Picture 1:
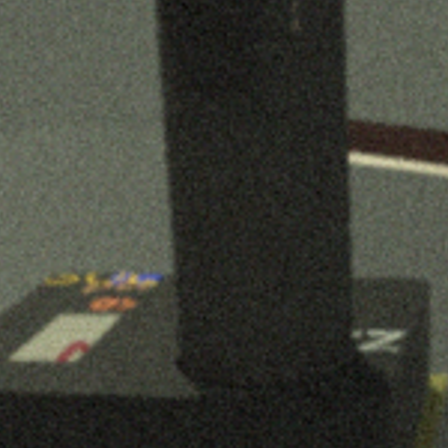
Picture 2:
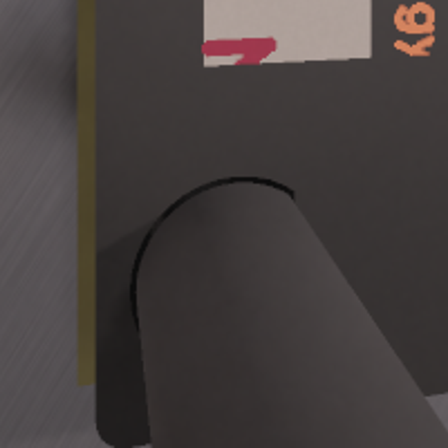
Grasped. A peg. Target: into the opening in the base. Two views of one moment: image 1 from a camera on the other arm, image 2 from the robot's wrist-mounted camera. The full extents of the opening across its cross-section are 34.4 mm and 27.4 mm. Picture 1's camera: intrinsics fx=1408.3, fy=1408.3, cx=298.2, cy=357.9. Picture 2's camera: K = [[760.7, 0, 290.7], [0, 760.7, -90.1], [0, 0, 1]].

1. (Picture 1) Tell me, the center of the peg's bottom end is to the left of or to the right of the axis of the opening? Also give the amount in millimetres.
Right, 0.1 mm
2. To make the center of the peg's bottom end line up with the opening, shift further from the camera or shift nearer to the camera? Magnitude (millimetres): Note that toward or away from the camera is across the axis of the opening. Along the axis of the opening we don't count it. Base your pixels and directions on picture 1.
0.0 mm
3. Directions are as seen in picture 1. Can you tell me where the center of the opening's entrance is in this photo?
(267, 356)
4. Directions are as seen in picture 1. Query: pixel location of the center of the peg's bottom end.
(267, 355)
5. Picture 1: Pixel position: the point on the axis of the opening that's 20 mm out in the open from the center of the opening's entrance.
(262, 252)
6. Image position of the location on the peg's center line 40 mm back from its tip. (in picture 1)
(256, 141)
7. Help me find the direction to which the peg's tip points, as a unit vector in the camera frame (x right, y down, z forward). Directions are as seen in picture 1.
[0.04, 0.95, 0.32]
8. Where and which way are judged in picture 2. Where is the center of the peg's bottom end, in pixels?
(235, 280)
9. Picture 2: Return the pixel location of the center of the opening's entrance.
(235, 279)
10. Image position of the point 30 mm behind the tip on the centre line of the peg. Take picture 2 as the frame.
(277, 392)
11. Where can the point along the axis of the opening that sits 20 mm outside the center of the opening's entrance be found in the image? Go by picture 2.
(260, 347)
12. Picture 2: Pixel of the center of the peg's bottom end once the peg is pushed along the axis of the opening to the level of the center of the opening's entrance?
(235, 279)
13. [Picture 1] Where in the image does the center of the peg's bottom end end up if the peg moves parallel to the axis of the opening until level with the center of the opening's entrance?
(267, 356)
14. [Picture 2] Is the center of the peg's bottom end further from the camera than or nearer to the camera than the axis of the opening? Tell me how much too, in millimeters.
Further, 0.1 mm
